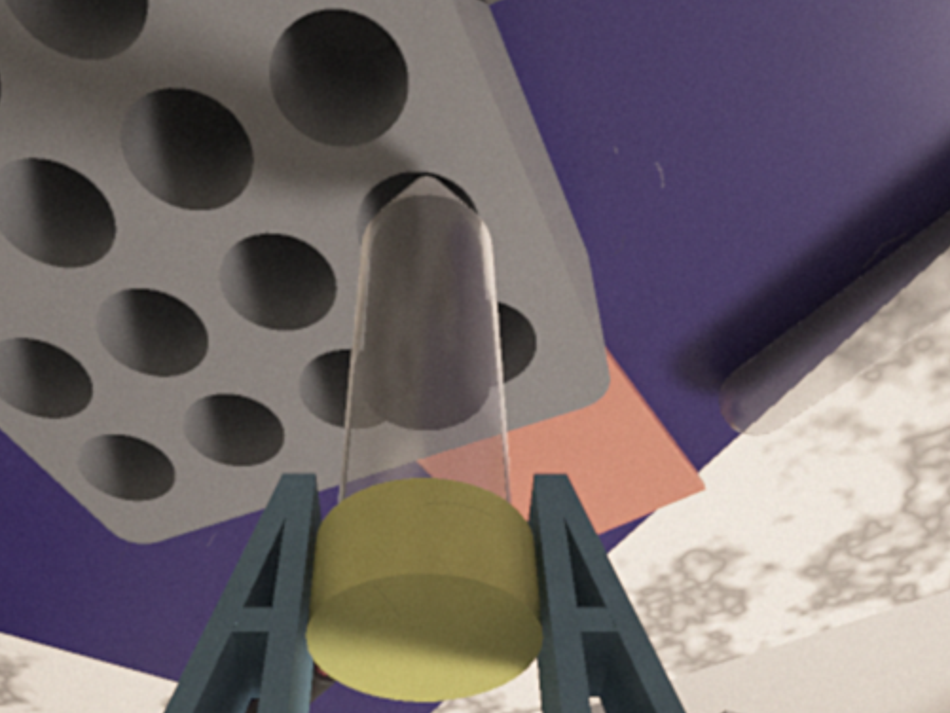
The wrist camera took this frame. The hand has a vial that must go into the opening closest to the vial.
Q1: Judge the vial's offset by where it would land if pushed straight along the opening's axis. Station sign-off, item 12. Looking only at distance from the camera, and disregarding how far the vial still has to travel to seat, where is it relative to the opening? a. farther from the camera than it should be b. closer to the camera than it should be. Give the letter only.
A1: b
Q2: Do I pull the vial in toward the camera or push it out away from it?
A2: Push it out away from the camera, 11.4 mm.
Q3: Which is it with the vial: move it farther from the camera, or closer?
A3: Move it farther from the camera, 11.4 mm.
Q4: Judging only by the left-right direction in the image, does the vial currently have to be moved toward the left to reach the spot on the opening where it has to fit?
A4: Yes
